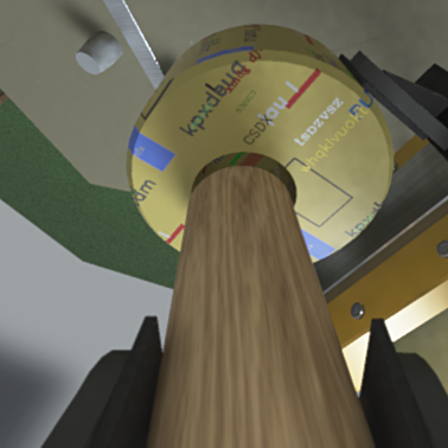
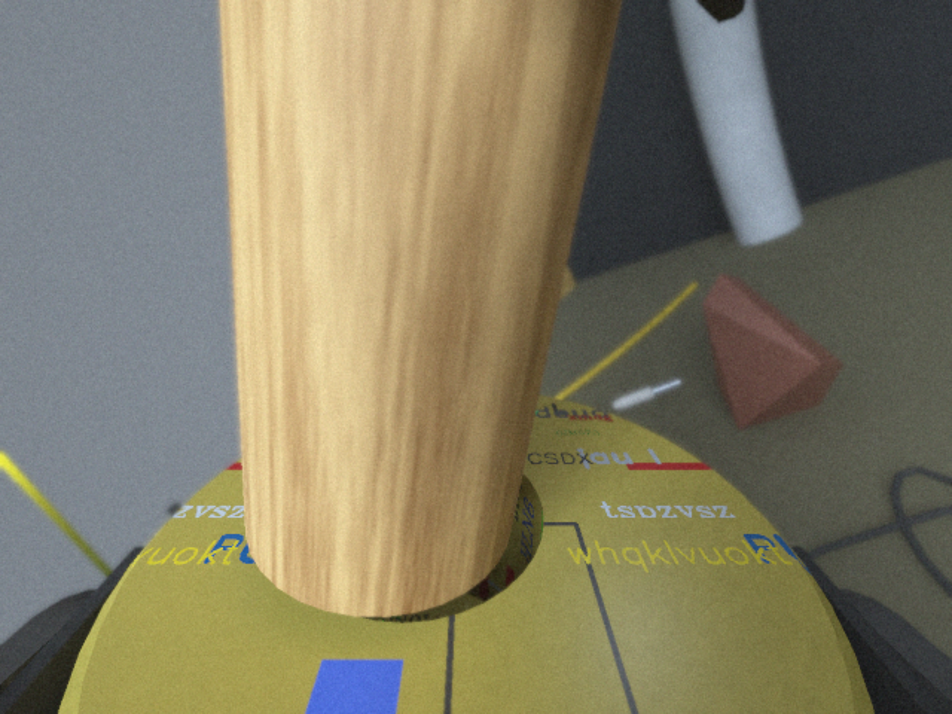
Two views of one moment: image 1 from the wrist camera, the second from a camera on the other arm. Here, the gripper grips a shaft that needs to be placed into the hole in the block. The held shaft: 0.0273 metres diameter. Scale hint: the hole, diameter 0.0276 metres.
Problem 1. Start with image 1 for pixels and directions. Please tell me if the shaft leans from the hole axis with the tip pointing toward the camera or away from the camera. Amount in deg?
7° away
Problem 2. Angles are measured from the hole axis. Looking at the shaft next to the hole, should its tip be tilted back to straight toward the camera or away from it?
Its tip should be tilted back toward the camera.
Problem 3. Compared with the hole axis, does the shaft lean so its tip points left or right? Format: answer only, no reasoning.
Left
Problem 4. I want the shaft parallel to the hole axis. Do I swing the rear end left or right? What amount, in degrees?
4° left
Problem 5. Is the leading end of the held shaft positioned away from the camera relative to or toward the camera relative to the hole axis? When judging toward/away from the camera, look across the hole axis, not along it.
Away
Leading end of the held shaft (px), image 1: (240, 212)
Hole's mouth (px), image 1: (244, 197)
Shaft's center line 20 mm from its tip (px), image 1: (245, 266)
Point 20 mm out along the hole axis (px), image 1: (243, 255)
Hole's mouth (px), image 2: (420, 507)
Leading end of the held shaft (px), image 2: (387, 500)
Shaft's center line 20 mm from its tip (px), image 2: (402, 325)
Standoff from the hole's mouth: 2.0 mm
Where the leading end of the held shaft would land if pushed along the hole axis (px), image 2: (388, 515)
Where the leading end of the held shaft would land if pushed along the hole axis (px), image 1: (240, 207)
